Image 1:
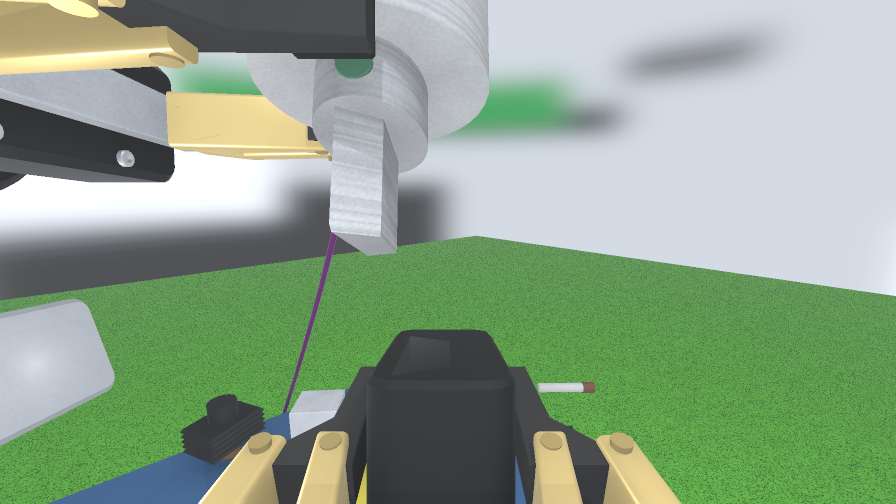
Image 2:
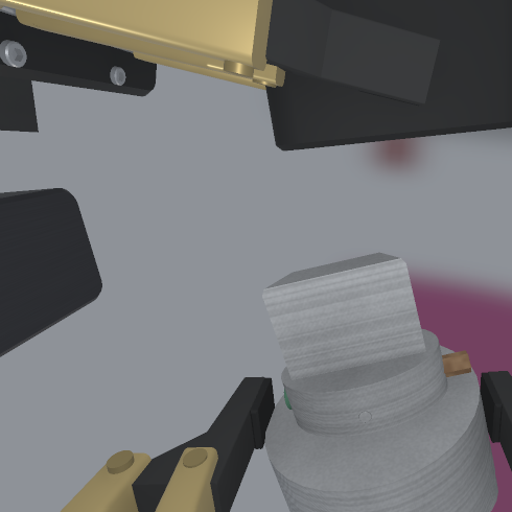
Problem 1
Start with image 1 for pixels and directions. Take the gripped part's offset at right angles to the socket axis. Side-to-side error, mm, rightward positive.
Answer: -14 mm

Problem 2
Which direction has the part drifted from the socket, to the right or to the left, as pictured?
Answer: It has drifted to the left.

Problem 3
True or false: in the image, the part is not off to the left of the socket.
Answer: False

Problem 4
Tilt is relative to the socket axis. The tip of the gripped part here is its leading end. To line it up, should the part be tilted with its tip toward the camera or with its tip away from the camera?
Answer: Tilt it 7° with its tip away from the camera.

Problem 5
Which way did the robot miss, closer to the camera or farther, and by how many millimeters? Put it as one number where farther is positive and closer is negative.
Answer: -13 mm
